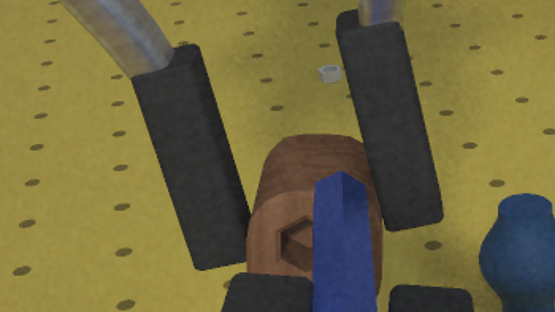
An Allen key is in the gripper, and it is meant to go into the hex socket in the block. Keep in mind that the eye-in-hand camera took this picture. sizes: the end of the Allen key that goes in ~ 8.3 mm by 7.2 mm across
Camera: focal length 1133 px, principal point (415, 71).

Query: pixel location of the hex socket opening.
(306, 248)

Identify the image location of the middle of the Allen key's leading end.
(339, 196)

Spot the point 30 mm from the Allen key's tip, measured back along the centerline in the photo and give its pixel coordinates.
(342, 295)

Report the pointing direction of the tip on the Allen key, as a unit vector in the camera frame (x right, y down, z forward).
[-0.08, -0.28, 0.96]

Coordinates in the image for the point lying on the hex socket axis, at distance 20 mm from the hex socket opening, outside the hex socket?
(298, 310)

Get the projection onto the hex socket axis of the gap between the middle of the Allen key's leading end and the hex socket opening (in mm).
5.6 mm

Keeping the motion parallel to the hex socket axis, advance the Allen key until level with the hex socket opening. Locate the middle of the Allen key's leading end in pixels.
(340, 181)

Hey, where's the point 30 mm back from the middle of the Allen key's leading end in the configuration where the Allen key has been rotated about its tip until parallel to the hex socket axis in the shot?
(334, 291)

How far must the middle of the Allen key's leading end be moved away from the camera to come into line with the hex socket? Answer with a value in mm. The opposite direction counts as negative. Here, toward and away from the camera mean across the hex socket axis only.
11.0

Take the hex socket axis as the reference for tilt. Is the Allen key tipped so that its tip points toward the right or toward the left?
Its tip points toward the left.

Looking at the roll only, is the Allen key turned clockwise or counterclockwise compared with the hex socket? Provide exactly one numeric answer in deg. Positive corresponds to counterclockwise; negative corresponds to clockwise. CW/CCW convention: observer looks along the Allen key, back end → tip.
-3

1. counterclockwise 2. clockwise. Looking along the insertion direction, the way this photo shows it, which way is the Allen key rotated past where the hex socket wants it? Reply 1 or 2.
2
